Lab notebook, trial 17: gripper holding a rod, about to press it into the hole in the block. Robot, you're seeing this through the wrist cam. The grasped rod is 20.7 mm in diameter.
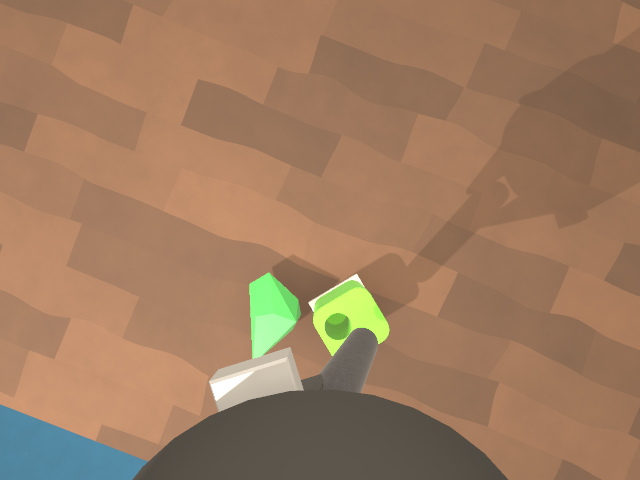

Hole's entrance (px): (338, 326)
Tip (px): (362, 342)
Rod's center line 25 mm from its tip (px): (355, 355)
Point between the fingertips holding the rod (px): (320, 414)
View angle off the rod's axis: 20°
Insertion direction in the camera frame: [0.00, 0.00, 1.00]
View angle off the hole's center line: 17°
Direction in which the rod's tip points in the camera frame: [0.31, 0.02, 0.95]
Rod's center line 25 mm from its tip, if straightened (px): (369, 357)
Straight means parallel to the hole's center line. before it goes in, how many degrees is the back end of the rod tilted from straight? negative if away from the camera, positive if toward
+7°
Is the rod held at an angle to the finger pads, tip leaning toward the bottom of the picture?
Yes
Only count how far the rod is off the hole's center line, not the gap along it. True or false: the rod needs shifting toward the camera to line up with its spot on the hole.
True
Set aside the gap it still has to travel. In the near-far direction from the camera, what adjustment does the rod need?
Move it nearer the camera.
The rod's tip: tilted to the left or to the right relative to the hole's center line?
Right
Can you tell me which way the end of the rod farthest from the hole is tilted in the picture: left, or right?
Left
